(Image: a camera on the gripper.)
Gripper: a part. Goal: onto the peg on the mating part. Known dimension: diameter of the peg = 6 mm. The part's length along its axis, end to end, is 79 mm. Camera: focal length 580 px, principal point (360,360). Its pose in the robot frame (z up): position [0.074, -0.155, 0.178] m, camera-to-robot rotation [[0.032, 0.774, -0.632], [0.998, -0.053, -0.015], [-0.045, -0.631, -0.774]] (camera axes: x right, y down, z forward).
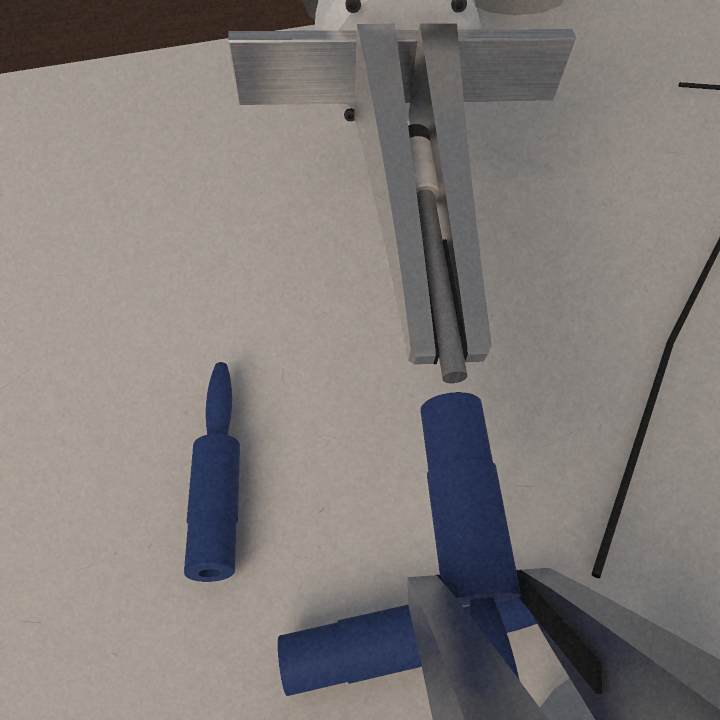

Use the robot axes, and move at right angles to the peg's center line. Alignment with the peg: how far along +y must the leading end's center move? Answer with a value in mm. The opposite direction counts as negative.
1.5

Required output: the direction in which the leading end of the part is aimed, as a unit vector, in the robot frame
[-0.99, -0.03, 0.16]

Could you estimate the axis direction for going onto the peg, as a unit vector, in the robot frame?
[-0.99, -0.03, 0.16]

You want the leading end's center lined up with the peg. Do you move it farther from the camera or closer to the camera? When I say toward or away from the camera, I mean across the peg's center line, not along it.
Closer

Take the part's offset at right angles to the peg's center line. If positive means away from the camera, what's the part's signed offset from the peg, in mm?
+3.3 mm

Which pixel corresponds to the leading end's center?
(450,405)

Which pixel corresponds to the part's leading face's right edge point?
(481,400)

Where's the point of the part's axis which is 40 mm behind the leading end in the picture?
(479,581)

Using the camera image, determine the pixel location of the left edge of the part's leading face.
(420,410)

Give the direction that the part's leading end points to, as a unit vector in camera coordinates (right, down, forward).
[-0.07, -0.86, 0.50]

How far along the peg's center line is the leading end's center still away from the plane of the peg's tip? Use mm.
5.6 mm

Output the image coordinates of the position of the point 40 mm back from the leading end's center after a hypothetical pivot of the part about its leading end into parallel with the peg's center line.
(479,581)

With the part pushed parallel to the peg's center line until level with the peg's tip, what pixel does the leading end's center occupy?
(447,384)
